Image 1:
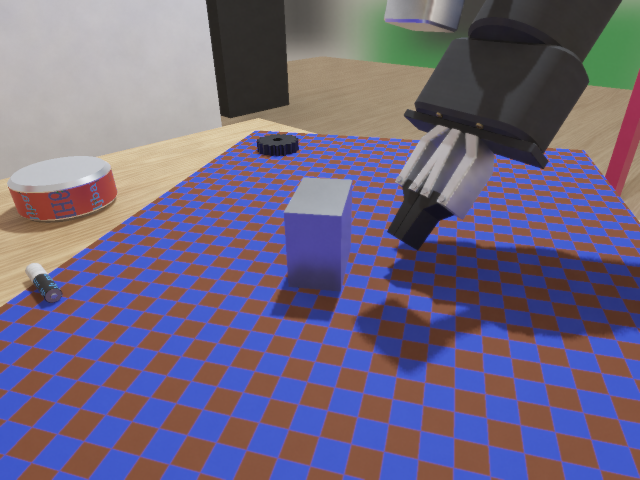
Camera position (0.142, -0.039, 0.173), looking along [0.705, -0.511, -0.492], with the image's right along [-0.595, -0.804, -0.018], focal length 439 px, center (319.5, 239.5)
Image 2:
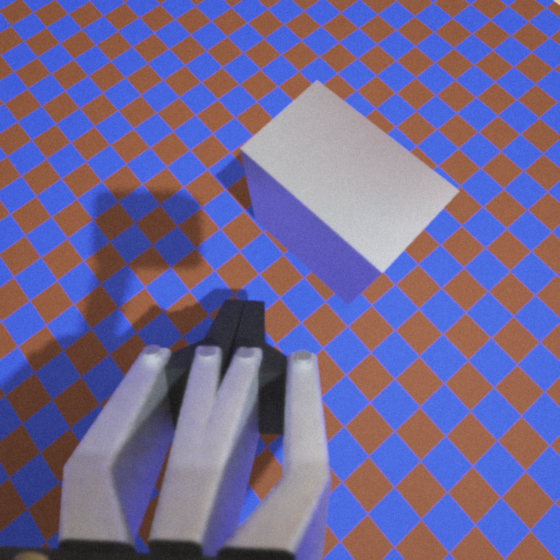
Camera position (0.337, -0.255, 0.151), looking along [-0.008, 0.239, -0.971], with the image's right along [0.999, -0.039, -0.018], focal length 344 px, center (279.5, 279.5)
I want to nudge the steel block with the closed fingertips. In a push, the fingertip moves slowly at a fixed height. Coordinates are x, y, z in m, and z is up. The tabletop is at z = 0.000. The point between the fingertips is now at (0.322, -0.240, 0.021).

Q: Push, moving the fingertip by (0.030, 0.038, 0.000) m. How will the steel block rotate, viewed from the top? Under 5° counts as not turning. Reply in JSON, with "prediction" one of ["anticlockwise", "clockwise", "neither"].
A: {"prediction": "neither"}
